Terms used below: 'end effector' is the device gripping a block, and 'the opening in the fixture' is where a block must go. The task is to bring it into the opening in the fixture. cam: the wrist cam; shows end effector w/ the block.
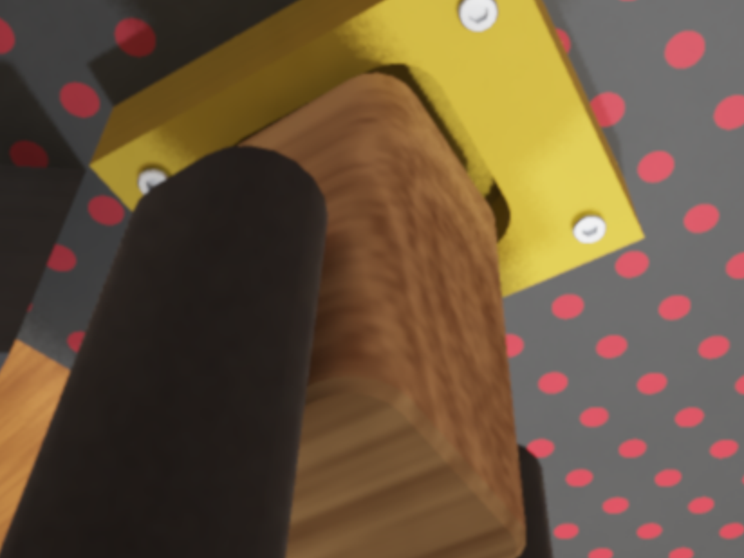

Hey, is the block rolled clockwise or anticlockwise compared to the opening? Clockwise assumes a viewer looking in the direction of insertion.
Anticlockwise

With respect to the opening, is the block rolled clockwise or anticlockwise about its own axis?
Anticlockwise

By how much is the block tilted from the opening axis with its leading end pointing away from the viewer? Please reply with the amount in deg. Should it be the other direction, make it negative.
+0.5

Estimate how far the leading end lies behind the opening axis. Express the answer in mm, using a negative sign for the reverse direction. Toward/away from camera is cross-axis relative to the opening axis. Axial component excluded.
-0.4
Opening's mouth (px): (370, 197)
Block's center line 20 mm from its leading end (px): (345, 309)
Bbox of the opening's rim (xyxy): [202, 44, 526, 318]
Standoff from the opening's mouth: 1.7 mm
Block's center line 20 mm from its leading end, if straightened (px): (351, 311)
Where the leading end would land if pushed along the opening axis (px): (355, 194)
